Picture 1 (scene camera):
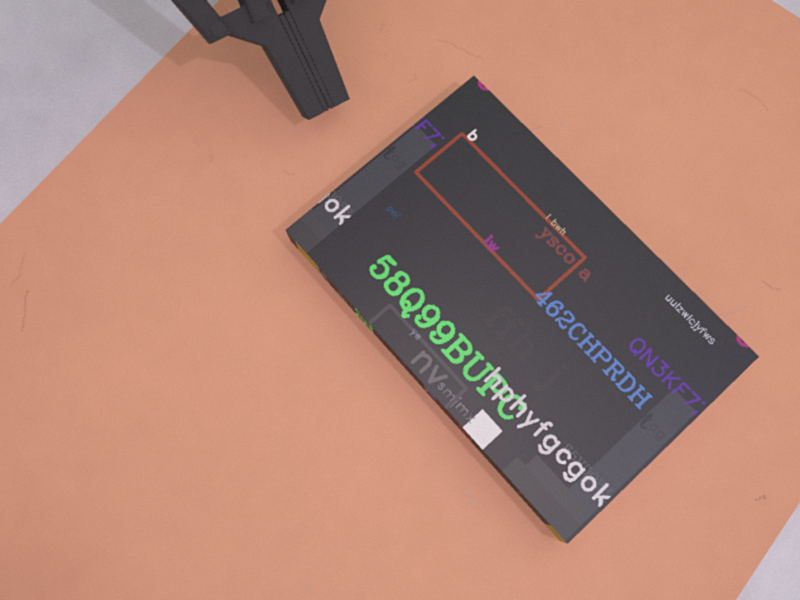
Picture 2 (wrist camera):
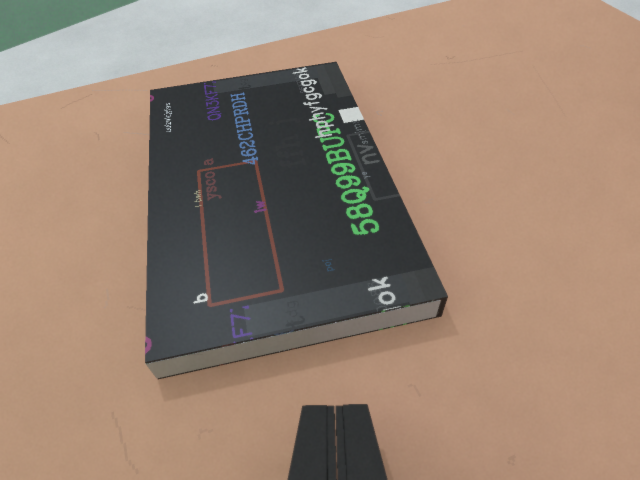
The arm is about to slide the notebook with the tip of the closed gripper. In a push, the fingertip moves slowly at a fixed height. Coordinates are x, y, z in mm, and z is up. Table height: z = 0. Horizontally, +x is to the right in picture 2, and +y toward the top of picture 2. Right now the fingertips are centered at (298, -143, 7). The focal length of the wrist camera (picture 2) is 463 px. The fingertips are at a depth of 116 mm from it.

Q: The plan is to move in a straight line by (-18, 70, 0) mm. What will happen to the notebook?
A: It slides along with almost no turn.
